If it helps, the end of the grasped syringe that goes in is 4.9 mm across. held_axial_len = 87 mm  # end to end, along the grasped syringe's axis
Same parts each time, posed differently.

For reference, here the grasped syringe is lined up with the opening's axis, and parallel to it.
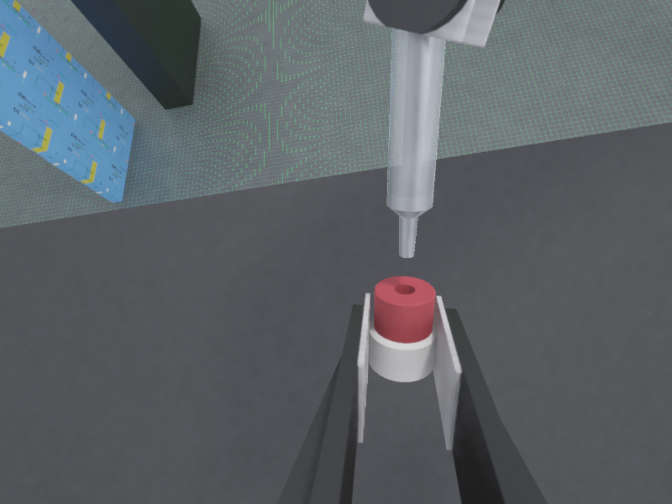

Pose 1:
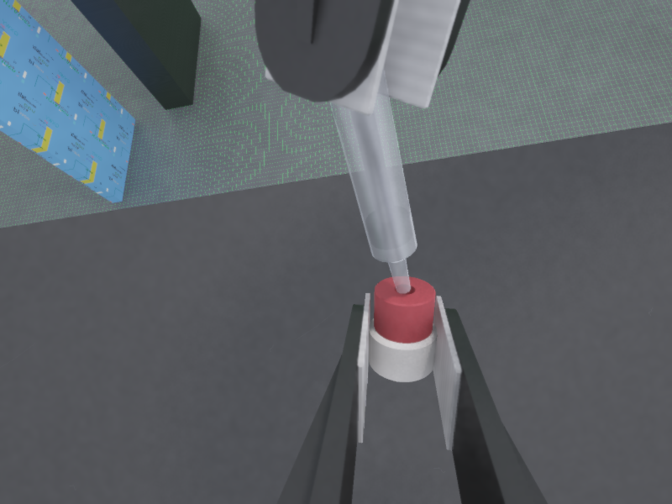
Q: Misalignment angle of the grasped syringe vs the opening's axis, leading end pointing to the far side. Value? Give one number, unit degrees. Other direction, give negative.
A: +14
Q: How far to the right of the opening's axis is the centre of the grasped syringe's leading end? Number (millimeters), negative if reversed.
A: -0.4
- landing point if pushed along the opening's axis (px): (403, 294)
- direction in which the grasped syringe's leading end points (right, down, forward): [0.26, 0.79, 0.56]

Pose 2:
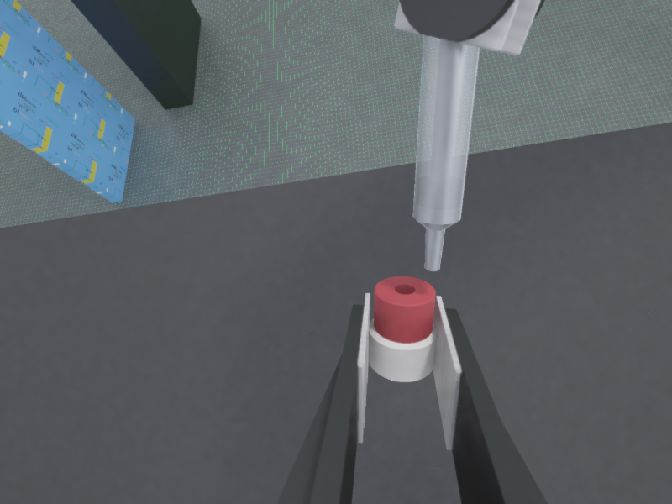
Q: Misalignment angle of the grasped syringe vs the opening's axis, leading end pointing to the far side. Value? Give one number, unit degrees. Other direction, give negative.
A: 0
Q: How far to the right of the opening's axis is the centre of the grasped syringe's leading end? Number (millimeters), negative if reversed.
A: +7.1
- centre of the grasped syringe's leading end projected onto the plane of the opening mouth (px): (429, 296)
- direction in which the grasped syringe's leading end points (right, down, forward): [0.02, 0.92, 0.39]

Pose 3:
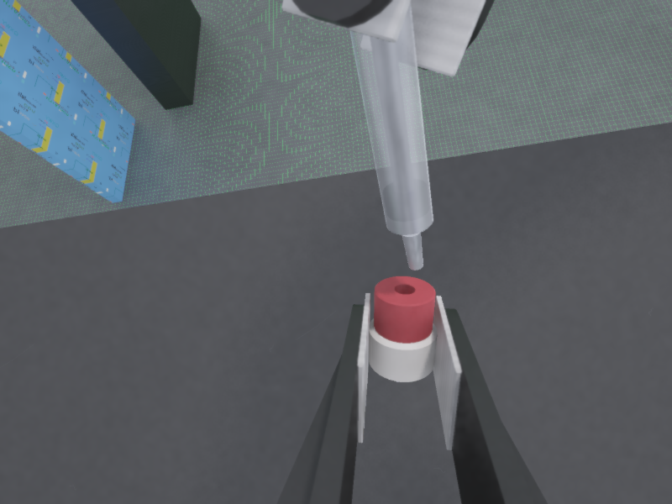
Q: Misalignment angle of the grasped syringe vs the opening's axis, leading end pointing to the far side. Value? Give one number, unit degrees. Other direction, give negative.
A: +14
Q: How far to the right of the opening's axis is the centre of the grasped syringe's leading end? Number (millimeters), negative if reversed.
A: +2.7
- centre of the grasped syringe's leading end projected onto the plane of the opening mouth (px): (414, 292)
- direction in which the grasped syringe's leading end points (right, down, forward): [0.22, 0.80, 0.56]

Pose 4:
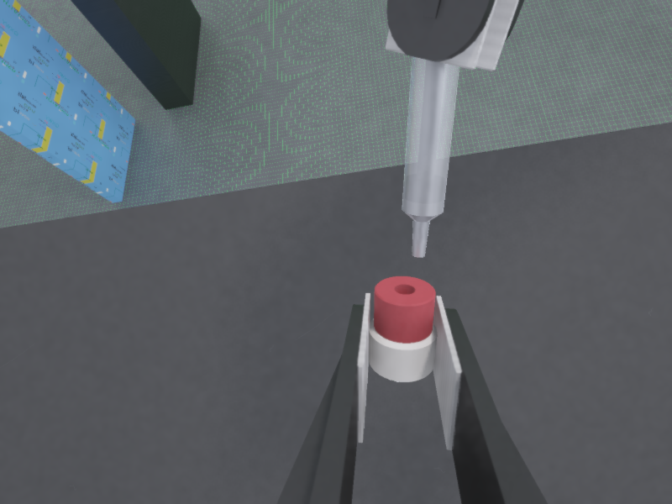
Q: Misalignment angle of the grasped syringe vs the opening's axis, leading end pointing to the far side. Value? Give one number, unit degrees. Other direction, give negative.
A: +1
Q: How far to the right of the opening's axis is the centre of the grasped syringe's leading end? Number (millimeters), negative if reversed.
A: +3.4
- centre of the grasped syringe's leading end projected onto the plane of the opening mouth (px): (417, 273)
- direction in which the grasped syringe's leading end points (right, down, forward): [0.00, 0.92, 0.40]

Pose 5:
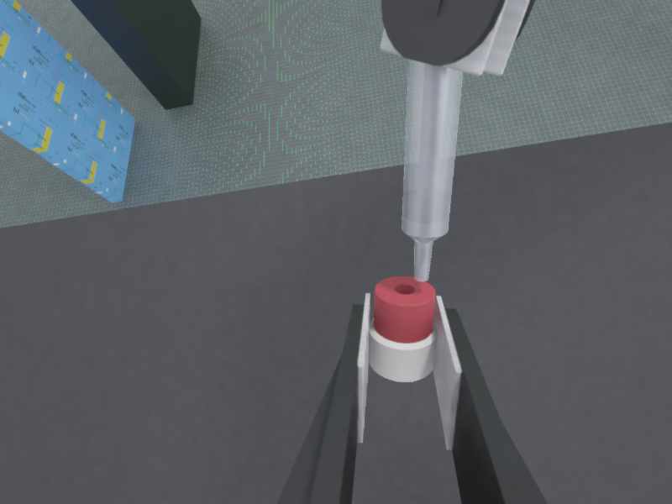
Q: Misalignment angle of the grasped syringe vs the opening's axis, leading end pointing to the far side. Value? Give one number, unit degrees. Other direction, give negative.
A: +1
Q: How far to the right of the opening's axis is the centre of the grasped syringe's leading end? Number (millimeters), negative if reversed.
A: +4.4
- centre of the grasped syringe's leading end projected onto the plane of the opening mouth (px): (420, 293)
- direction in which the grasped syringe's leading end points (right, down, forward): [0.02, 0.92, 0.40]

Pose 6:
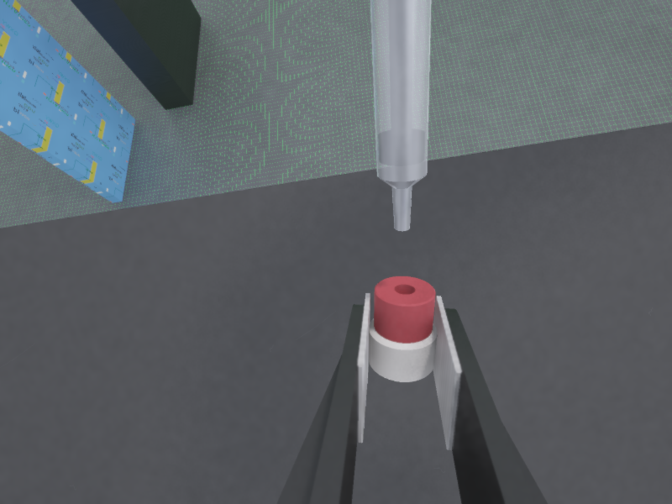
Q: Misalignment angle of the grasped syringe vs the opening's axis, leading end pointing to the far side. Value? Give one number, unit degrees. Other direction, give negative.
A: +6
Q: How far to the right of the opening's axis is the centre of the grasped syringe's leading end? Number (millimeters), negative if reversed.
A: -1.6
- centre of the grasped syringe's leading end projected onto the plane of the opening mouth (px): (398, 296)
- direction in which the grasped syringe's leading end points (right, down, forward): [0.08, 0.87, 0.48]

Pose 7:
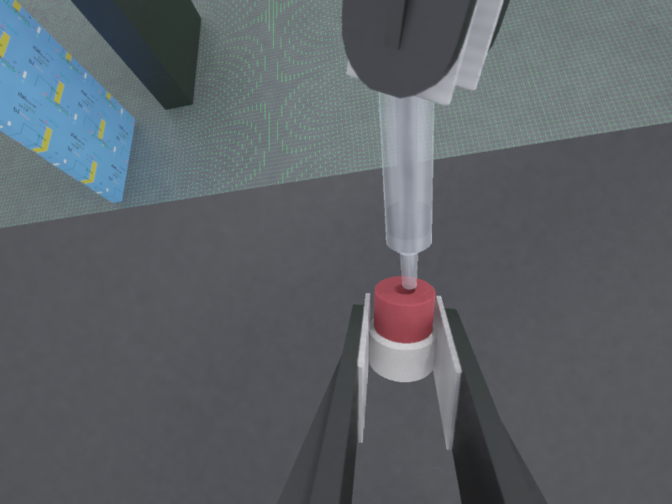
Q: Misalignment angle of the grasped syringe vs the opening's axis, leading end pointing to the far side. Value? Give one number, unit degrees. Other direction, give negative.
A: +9
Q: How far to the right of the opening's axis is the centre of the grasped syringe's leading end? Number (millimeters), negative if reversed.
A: +1.3
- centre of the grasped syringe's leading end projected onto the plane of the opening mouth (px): (409, 290)
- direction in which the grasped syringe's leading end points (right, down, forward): [0.10, 0.85, 0.51]
